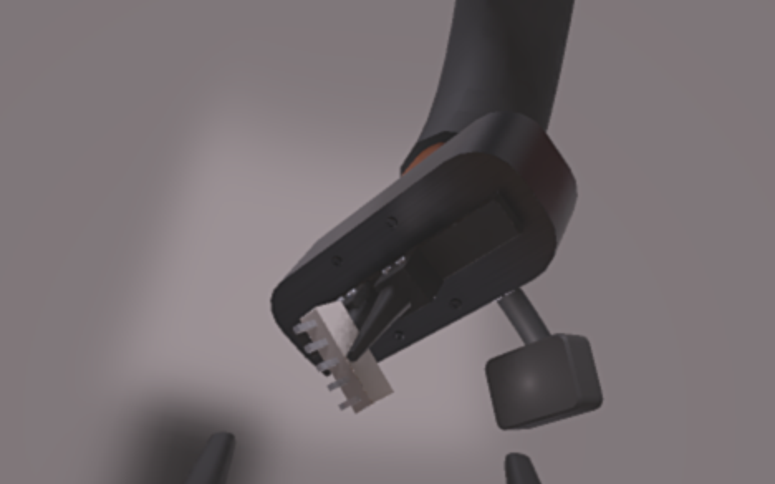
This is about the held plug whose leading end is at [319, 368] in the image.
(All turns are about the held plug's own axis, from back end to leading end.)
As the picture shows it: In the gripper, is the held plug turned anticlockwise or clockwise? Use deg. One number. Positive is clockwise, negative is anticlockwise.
-5
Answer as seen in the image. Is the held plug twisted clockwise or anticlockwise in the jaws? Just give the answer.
Anticlockwise
